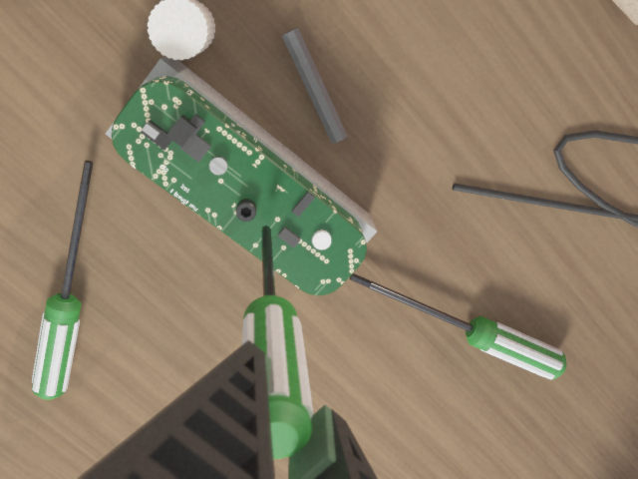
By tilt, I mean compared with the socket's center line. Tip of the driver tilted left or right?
Left

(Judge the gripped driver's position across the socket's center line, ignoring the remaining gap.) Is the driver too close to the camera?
No.

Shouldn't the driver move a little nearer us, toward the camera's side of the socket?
Yes

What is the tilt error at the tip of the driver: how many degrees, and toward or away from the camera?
2° toward the camera

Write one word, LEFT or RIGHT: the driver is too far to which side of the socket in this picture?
RIGHT
